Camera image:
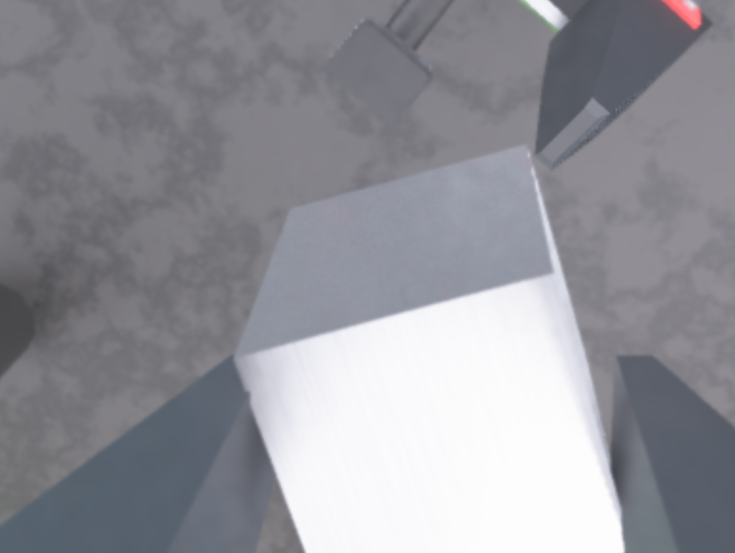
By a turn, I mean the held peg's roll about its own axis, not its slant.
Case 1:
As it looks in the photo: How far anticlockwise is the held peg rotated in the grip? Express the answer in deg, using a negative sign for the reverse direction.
16
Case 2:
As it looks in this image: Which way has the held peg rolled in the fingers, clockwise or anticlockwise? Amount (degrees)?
Anticlockwise, 16 degrees
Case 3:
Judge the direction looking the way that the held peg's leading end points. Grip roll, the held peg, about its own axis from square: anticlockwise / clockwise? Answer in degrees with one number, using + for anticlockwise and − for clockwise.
16
